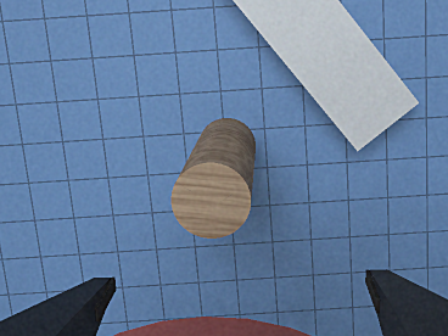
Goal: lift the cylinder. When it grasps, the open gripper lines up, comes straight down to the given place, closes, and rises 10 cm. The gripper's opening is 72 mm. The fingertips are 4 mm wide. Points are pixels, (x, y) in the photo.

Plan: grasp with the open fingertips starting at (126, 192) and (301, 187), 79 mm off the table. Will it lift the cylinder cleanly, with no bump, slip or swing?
Yes
